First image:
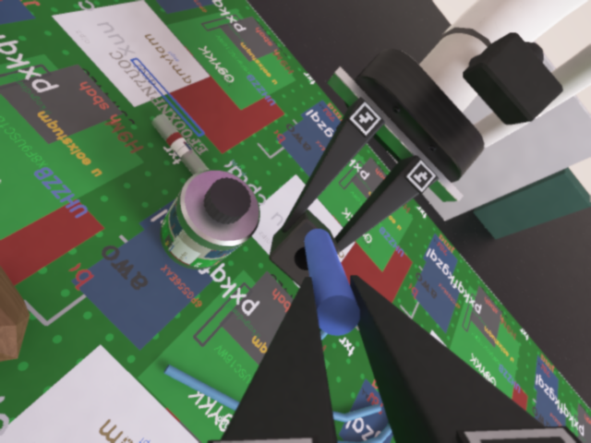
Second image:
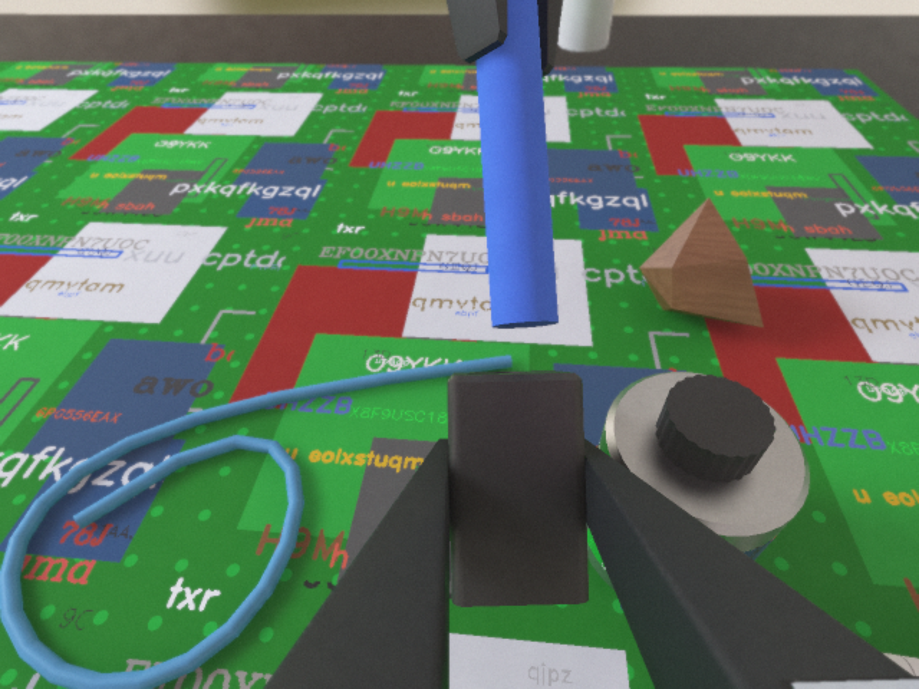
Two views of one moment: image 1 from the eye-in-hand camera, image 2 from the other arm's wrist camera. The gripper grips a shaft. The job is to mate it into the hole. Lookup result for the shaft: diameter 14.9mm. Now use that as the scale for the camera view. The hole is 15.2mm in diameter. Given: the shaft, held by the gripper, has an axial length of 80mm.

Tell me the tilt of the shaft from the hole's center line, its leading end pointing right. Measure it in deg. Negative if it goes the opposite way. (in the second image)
2
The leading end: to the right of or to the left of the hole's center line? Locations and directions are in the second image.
right
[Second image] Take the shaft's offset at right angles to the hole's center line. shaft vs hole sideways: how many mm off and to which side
7 mm, right
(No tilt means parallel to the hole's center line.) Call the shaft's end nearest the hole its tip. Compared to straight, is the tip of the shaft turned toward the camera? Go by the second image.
Yes
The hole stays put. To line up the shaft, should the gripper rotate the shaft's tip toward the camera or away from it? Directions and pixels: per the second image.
Rotate the tip 2° away from the camera.
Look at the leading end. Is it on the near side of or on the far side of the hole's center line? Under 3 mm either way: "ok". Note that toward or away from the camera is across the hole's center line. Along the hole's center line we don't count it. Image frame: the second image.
near side
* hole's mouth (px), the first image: (306, 258)
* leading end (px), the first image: (317, 241)
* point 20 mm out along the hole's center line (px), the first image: (308, 270)
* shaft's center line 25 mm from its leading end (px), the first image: (322, 257)
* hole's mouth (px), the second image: (497, 372)
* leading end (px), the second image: (524, 325)
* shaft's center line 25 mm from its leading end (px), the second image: (518, 215)
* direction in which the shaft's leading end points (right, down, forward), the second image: [0.06, 1.00, -0.06]
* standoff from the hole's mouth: 11 mm
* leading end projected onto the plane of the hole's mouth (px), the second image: (526, 373)
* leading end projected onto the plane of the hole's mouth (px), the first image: (316, 236)
